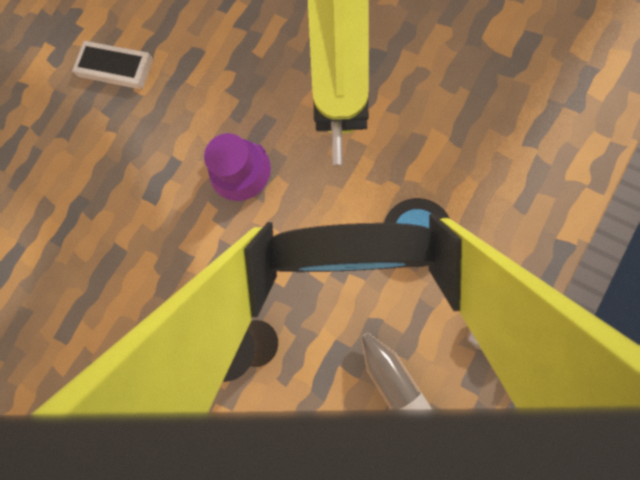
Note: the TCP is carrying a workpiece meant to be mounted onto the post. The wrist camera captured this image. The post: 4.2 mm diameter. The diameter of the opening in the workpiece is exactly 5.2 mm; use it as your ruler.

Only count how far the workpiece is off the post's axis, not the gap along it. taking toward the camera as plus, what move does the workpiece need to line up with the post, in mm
-9 mm
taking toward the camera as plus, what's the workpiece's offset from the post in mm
+9 mm
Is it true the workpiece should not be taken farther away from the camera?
No
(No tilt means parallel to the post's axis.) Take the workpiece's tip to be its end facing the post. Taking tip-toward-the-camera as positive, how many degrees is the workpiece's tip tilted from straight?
3 degrees
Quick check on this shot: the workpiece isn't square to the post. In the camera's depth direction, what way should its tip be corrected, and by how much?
Away from the camera, 3°
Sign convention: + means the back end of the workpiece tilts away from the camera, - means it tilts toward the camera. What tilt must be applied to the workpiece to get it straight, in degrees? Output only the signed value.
-3
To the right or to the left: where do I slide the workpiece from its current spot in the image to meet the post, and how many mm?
To the left, 4 mm
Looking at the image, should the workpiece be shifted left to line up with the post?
Yes
